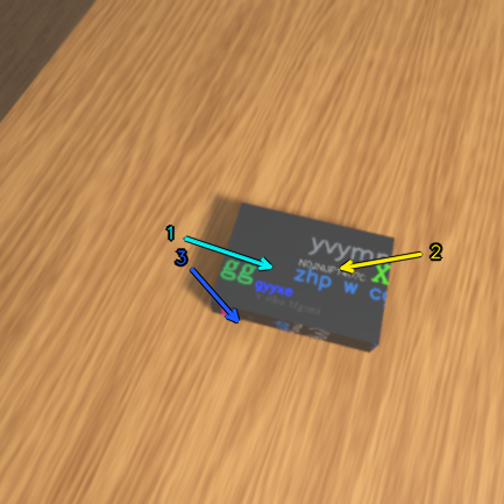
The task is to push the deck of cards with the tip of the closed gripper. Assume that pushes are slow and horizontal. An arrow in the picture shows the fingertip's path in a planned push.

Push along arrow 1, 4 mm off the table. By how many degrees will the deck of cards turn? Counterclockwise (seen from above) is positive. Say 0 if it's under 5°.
0
